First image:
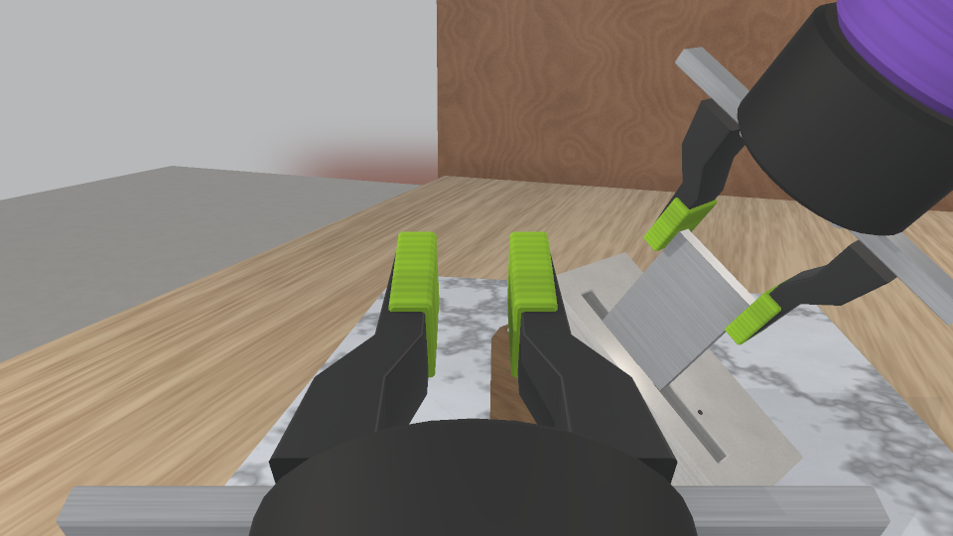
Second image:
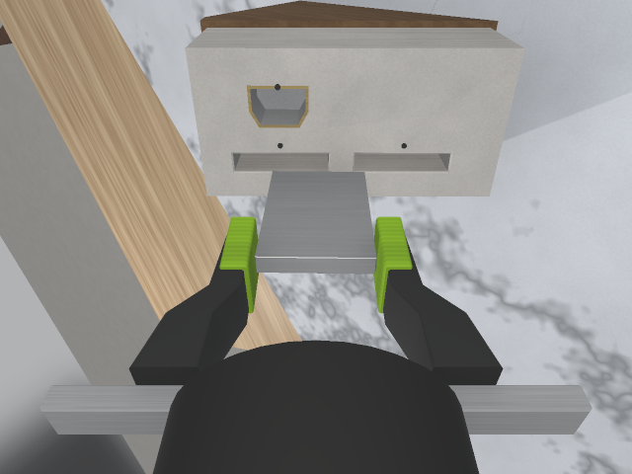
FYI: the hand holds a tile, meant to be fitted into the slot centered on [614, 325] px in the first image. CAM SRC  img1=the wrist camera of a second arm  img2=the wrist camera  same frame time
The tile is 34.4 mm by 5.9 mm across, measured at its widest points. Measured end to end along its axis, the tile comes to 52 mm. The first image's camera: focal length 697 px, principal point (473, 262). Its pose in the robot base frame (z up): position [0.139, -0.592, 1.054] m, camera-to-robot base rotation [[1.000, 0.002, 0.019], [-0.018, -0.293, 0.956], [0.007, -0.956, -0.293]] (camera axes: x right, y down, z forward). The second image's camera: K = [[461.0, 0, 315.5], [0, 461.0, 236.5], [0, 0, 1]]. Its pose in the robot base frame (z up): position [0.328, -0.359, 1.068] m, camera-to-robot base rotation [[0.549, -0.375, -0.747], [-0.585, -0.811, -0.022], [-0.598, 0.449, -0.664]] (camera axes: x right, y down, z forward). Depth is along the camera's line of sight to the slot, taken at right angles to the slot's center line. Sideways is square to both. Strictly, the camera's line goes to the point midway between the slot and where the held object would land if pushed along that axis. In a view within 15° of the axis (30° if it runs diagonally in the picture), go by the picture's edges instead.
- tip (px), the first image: (634, 352)
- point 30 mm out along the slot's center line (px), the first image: (658, 279)
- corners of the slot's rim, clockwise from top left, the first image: (581, 294), (592, 290), (648, 358), (638, 363)
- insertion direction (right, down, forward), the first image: [-0.42, 0.64, 0.64]
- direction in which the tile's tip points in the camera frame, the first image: [-0.39, 0.65, 0.65]
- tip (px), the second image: (318, 178)
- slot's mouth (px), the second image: (281, 163)
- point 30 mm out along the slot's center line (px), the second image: (274, 202)
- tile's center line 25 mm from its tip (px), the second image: (317, 214)
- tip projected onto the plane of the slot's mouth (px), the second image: (318, 174)
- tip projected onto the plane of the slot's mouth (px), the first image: (630, 356)
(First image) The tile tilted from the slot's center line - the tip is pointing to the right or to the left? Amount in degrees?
right, 1°
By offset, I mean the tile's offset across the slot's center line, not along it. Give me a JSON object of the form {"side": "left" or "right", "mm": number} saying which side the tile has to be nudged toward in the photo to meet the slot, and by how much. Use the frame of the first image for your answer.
{"side": "left", "mm": 12.7}
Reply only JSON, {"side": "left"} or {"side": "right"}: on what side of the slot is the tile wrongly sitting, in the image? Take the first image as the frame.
{"side": "right"}
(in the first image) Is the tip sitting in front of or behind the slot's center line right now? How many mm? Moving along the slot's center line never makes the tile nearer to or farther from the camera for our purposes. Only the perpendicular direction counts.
in front, 7.7 mm
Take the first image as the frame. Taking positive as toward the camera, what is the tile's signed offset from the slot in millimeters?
+7.7 mm
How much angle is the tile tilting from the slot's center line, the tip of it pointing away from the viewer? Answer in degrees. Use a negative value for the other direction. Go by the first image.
1
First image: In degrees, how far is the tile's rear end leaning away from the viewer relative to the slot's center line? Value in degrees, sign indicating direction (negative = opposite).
-1
